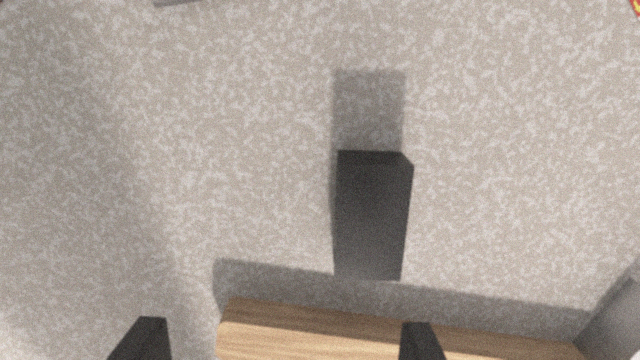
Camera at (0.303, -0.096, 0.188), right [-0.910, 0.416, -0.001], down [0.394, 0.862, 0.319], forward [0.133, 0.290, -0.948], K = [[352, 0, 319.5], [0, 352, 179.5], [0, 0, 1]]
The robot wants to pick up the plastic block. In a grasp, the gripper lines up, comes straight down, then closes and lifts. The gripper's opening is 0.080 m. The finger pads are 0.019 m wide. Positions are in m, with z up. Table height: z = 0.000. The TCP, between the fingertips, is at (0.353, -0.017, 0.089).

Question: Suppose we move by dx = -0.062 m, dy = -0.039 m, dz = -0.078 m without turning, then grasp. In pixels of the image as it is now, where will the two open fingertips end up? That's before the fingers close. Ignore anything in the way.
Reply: (295, 125) and (454, 129)

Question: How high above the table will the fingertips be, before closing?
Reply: 0.012 m

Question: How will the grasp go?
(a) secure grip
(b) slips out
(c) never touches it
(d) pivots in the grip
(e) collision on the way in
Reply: c

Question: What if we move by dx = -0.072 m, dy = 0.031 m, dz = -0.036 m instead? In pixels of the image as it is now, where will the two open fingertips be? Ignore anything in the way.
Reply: (378, 276) and (558, 279)

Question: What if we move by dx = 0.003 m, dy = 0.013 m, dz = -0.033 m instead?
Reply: (210, 308) and (388, 312)
